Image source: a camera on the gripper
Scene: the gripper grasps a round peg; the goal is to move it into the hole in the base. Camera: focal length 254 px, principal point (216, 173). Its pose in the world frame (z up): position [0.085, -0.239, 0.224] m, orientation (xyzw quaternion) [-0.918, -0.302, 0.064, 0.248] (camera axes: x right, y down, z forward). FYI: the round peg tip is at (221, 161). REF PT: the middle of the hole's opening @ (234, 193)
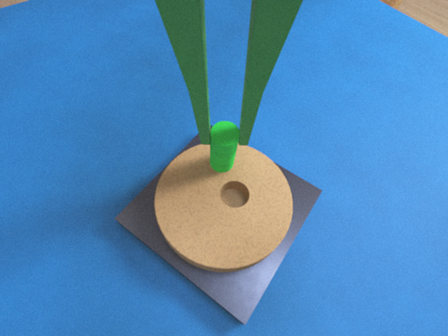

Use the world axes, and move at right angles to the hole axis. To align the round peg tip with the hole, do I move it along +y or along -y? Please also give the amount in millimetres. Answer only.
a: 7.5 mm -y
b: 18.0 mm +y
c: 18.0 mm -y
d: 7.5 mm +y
c
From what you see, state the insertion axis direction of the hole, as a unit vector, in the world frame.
[0.00, 0.00, -1.00]
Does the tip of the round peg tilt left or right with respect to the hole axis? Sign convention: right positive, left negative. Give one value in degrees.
-1
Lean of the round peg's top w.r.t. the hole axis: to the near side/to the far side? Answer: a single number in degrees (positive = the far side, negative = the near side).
-6
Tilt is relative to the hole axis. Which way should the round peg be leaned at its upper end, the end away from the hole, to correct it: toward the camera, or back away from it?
Back away from it
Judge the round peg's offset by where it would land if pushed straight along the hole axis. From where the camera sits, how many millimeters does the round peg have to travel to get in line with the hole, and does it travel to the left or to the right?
15.1 mm, to the right
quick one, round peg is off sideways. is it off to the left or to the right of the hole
to the left
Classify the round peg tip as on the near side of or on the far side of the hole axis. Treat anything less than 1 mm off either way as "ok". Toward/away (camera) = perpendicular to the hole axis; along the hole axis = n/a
Far side
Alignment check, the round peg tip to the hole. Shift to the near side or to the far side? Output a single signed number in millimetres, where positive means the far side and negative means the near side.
-28.1
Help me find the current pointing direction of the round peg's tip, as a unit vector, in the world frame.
[-0.07, 0.08, -0.99]
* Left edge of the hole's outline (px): (220, 191)
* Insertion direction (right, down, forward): [-0.03, 0.49, 0.87]
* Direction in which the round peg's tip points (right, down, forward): [-0.04, 0.40, 0.92]
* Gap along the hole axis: 2.2 mm
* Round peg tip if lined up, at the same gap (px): (235, 192)
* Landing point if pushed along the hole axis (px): (221, 163)
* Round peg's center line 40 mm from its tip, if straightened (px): (224, 133)
